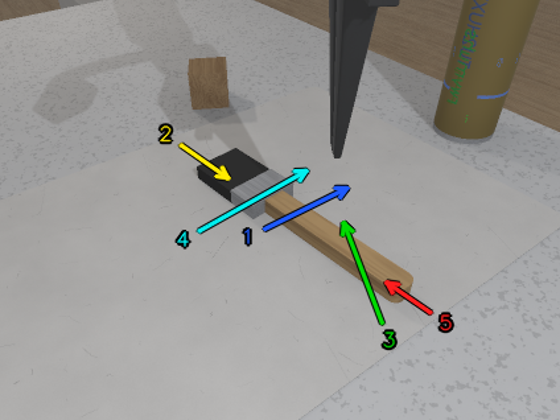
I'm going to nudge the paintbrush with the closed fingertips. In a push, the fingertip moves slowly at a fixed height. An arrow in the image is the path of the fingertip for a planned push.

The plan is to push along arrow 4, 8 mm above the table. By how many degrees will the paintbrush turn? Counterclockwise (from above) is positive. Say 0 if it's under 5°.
-36
